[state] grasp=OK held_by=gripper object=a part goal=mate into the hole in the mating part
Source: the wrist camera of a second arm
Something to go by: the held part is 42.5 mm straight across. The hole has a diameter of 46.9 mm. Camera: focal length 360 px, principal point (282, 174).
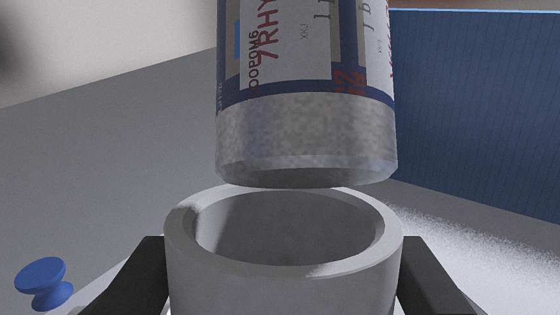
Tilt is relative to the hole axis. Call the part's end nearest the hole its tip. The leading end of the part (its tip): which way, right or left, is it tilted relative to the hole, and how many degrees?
Right, 3°
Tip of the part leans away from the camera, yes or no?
No
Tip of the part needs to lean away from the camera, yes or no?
Yes
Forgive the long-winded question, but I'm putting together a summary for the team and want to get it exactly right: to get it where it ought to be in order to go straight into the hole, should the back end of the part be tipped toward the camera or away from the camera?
Toward
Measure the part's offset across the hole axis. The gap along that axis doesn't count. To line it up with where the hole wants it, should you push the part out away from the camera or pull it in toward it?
Push out
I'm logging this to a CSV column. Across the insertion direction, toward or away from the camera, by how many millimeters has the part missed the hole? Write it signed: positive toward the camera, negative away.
4
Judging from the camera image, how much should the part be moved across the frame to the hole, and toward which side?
5 mm toward the left
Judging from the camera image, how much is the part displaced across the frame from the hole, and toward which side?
5 mm toward the right
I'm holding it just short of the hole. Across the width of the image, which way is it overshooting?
To the right.
